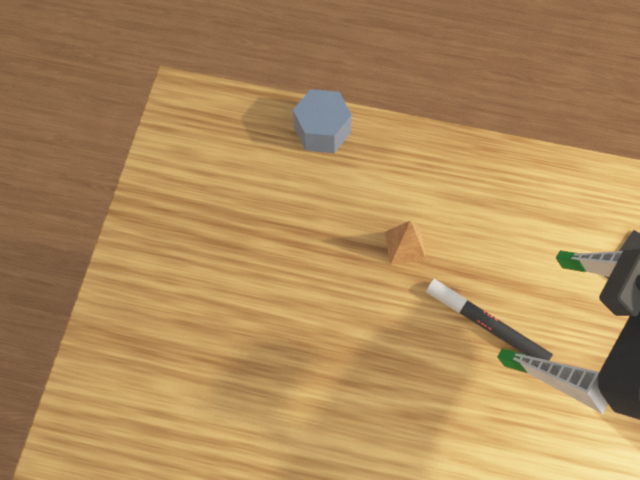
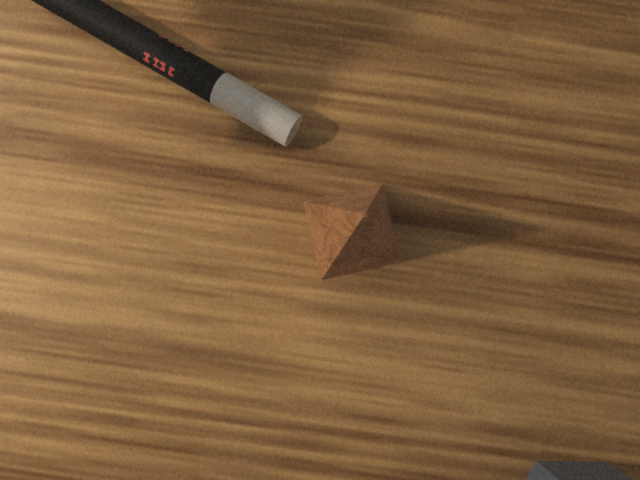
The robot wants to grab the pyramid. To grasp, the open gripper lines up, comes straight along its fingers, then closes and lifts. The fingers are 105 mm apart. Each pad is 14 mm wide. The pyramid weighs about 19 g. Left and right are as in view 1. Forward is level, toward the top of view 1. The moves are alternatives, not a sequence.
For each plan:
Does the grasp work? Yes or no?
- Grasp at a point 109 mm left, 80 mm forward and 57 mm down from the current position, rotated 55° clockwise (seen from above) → No
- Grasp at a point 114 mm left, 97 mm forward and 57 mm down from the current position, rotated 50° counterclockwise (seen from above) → Yes
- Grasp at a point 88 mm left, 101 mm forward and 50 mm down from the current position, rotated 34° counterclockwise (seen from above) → No
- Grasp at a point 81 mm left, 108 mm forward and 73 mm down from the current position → No
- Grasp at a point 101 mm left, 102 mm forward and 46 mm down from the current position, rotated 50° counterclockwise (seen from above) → No
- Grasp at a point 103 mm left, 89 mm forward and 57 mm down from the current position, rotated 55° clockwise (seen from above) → No
